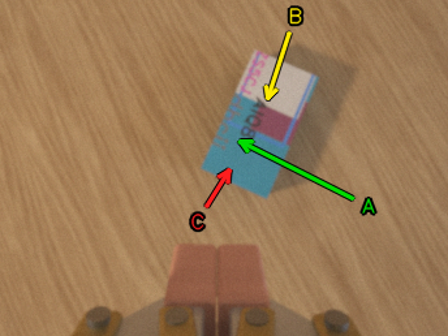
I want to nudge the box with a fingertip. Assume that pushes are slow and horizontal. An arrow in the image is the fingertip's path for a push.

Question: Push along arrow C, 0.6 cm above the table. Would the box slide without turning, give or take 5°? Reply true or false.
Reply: true
